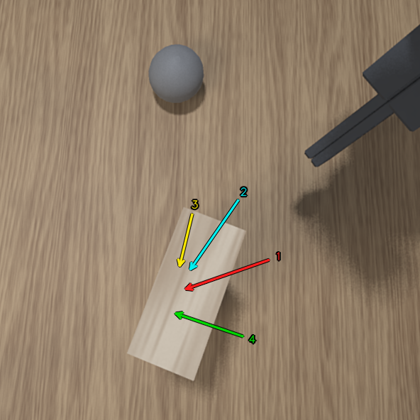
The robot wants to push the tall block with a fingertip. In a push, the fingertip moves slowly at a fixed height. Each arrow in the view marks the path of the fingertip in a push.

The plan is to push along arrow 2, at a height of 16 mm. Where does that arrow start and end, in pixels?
From (238, 200) to (190, 269)

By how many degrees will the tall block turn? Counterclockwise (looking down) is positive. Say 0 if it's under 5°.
0
